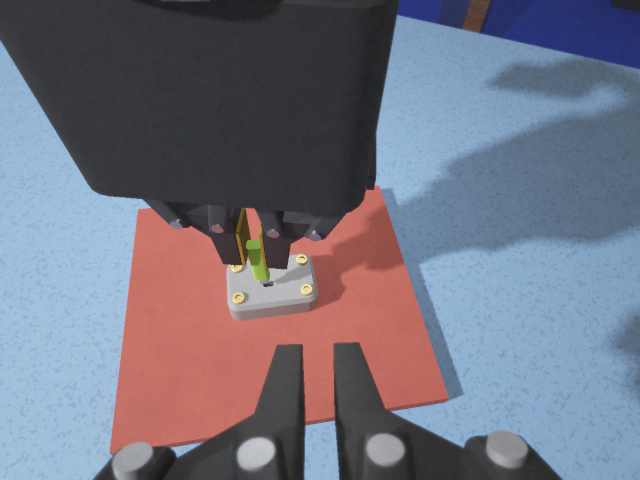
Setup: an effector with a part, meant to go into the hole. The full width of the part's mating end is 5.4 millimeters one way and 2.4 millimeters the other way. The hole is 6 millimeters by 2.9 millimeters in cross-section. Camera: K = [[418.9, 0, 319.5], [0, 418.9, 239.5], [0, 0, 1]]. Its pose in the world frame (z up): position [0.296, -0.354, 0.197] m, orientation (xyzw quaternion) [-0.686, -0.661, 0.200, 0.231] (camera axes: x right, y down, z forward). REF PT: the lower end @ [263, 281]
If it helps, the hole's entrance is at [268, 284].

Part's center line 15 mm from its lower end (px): [259, 262]
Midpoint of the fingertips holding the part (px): [257, 253]
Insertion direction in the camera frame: [-0.03, 0.58, 0.81]
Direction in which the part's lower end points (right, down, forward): [0.03, 0.63, 0.78]
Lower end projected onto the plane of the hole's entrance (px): [264, 287]
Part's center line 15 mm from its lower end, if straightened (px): [261, 264]
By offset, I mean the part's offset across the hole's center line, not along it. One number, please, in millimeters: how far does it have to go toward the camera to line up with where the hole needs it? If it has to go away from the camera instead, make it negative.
-1.7 mm
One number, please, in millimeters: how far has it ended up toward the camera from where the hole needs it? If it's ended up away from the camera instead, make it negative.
+1.7 mm
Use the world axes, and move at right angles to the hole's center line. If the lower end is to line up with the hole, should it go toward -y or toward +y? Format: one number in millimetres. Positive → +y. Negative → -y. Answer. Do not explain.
1.7
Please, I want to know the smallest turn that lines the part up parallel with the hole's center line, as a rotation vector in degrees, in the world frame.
[-3, 3, 0]
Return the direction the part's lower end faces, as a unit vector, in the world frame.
[0.06, 0.06, -1.00]
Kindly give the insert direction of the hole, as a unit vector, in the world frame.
[0.00, 0.00, -1.00]
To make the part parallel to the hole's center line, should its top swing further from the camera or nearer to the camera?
Nearer
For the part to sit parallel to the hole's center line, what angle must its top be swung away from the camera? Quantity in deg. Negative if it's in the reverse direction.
-4
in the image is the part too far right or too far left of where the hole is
too far left
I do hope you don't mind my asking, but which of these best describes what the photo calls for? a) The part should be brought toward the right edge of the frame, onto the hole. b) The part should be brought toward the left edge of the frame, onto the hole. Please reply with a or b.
a
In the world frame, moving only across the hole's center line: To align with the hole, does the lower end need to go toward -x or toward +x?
-x
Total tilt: 5 degrees
